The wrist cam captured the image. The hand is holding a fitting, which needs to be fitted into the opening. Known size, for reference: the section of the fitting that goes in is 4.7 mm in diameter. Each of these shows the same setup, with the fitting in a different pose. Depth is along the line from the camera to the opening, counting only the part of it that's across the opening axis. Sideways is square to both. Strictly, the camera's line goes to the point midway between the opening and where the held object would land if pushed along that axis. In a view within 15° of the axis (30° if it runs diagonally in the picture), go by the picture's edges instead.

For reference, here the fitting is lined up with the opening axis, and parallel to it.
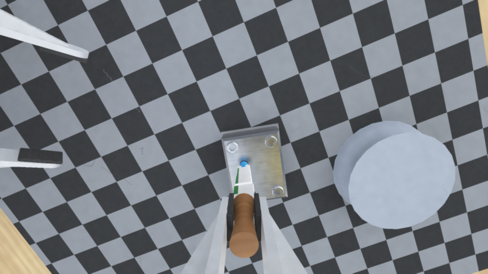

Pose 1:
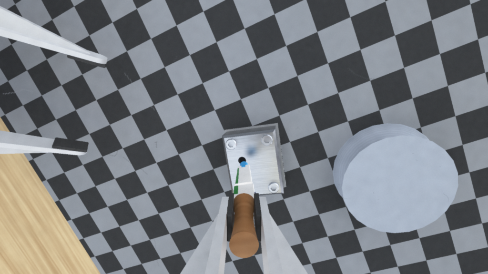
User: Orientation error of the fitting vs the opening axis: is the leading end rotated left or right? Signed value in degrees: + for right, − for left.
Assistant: -8

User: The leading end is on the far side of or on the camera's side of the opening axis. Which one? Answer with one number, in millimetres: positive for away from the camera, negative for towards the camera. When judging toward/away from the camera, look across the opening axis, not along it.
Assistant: -2
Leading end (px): (243, 165)
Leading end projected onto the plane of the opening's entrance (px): (247, 158)

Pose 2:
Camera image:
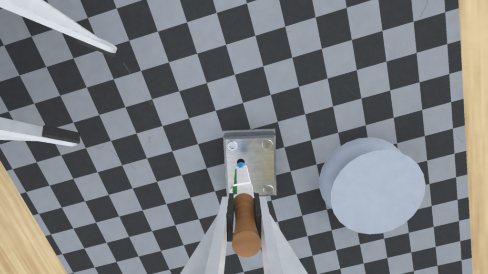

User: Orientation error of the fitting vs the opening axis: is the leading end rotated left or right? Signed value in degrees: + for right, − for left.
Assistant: -2

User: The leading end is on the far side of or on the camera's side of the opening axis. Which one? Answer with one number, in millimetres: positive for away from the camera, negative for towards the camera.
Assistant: -4

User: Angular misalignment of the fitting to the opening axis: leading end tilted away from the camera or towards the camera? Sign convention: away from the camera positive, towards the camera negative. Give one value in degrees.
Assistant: 1
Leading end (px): (241, 165)
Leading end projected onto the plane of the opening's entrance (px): (241, 157)

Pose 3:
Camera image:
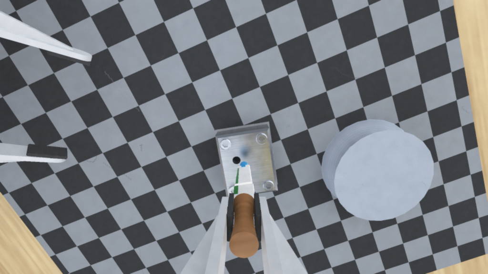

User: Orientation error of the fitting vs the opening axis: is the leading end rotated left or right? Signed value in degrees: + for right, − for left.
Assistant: 0

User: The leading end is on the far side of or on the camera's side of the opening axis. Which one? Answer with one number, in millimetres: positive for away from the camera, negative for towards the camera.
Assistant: -1

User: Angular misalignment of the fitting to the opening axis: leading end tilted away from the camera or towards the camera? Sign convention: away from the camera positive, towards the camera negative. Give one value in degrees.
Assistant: 0
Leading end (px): (243, 165)
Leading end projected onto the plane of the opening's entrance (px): (243, 159)

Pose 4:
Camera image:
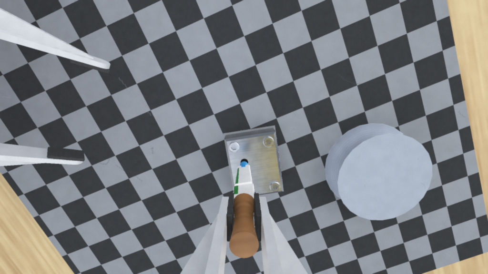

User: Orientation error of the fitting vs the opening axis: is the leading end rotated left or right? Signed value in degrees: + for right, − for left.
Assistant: 0

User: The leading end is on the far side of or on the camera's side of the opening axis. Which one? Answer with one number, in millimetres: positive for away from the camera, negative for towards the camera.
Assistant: -4

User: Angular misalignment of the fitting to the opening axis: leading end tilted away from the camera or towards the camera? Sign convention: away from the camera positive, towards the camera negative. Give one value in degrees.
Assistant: -1
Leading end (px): (243, 165)
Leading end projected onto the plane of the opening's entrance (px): (243, 156)

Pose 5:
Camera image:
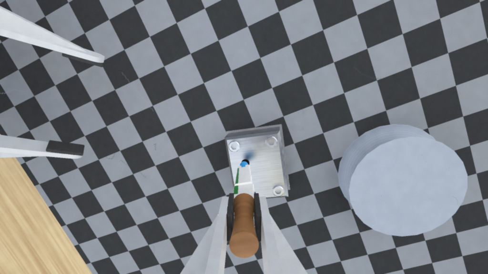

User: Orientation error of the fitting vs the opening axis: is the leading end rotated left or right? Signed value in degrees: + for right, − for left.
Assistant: -7

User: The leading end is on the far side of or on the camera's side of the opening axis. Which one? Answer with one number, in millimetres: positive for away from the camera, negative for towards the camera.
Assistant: -1
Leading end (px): (243, 165)
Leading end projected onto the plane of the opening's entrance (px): (245, 161)

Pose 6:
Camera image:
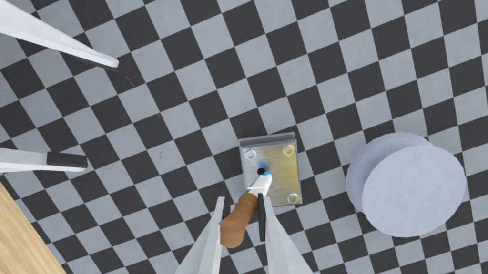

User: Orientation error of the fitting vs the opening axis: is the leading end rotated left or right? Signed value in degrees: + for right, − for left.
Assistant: 12

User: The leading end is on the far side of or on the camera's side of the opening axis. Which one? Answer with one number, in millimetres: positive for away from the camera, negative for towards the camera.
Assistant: 1

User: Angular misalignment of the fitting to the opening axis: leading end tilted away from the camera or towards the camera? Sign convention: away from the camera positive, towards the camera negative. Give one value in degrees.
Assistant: 10
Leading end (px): (267, 175)
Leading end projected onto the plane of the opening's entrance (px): (266, 172)

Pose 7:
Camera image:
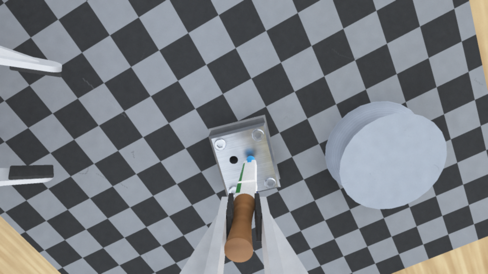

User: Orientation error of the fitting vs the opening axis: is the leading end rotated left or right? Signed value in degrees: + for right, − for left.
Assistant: 5

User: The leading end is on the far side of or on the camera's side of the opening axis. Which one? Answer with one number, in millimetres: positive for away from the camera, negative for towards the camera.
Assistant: -1

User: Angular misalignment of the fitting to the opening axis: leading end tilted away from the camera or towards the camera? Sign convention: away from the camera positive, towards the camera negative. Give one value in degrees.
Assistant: 0
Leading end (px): (250, 159)
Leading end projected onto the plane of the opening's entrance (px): (250, 158)
